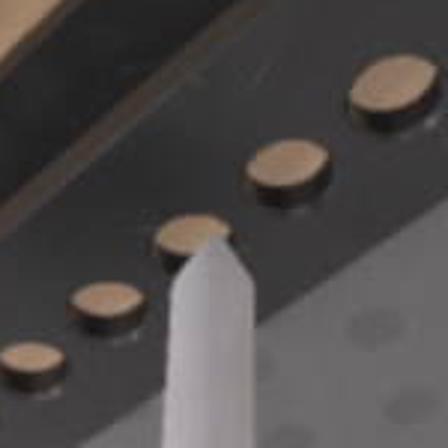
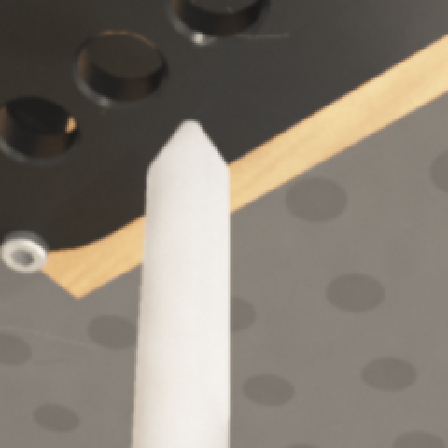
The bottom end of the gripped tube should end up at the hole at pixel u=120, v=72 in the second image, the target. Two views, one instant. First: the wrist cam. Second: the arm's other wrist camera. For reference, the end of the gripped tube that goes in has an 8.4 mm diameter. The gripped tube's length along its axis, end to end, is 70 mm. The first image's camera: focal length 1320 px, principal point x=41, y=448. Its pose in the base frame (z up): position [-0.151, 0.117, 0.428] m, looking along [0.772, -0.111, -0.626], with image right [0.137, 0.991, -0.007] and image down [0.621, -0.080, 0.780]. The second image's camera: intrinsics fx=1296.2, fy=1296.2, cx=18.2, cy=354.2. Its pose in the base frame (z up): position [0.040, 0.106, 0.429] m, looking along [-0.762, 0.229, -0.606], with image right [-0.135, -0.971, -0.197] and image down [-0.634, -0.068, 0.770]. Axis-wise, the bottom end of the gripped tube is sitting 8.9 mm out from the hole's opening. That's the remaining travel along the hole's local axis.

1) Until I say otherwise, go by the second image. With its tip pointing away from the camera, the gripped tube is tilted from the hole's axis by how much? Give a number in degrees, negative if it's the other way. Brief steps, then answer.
If it were straight, the gripped tube would be seen about 42° from end-on
It's seen about 41° from end-on
Its back end leans 42 - 41 = 1° towards the camera, so its tip points away from the camera
Answer: 1

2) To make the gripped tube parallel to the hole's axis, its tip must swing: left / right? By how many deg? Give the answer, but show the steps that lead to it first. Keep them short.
Tip at x=190, y=128
30 mm back along its center line: x=183, y=345
If it were straight, that would be at x=152, y=343
The difference has a component of 30.9 px right
At about 10.83 px/mm, that's 30.9 / 10.83 = 2.9 mm
Its back end leans asin(2.9 / 30) = 6° that way, so its tip points left
Answer: right, 6°

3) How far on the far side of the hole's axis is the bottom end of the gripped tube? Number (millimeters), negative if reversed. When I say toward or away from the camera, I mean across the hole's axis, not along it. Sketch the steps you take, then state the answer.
The second image: tip at x=190, y=128, hole at x=120, y=72
The first image: tip at x=214, y=241, hole at x=289, y=180
Let g be the gap along the axis, d the offset away from the second image's camera, and s the offset to the right in the second image
s ≈ 8.7 mm
In the second image it looks 4.1 mm out along the axis: 0.64 g + 0.77 d - 0.04 s = 4.1
In the first image it looks 4.7 mm out along the axis: 0.65 g - 0.71 d - 0.26 s = 4.7
Solving: g = 8.9 mm, d = -1.6 mm
Answer: -1.6
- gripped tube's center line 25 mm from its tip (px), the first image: x=208, y=420
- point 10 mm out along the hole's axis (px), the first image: x=299, y=242
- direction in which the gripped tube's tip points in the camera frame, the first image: [0.10, -0.78, 0.62]
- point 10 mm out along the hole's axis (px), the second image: x=106, y=131
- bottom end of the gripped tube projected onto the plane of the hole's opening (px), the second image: x=199, y=75
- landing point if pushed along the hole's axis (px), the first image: x=208, y=187
